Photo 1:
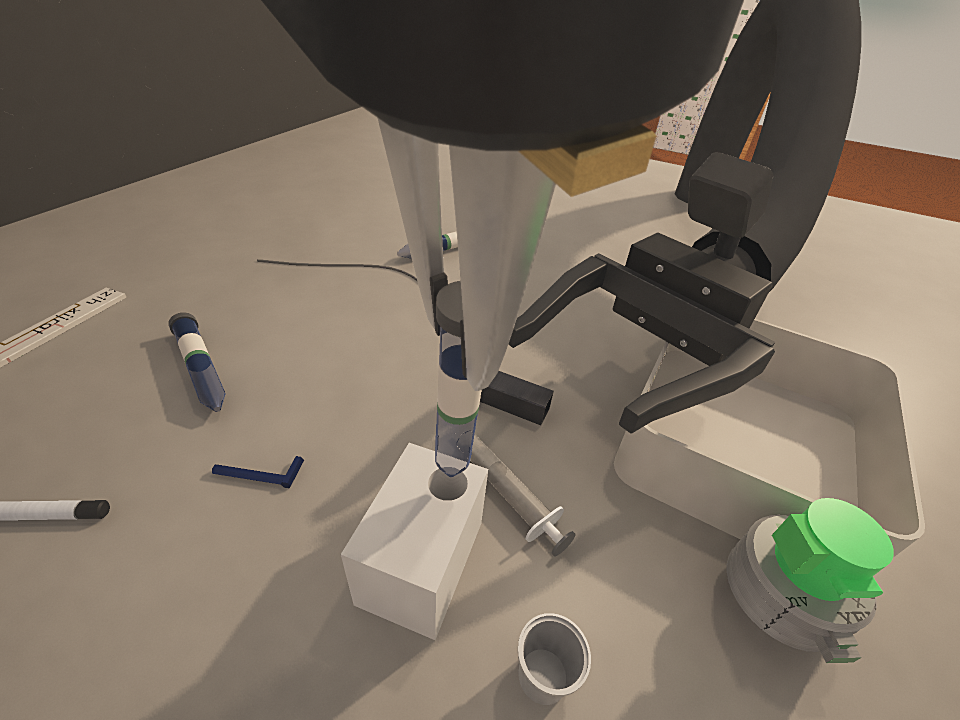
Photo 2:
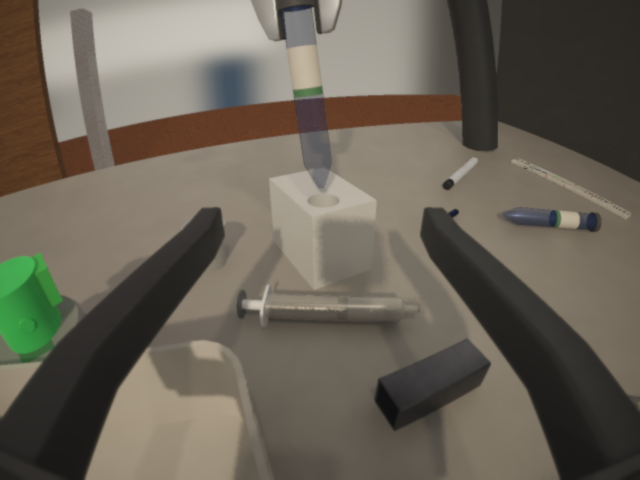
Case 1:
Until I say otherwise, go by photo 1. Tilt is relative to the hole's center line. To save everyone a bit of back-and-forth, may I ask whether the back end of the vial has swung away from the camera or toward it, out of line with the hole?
Toward
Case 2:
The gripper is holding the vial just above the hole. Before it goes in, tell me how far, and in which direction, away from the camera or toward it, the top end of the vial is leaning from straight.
8 degrees, toward the camera
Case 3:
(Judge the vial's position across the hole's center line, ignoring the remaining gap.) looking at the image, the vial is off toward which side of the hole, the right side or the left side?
the right side
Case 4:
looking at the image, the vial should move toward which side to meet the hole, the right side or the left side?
the left side
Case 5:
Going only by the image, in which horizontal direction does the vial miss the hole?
Rightward
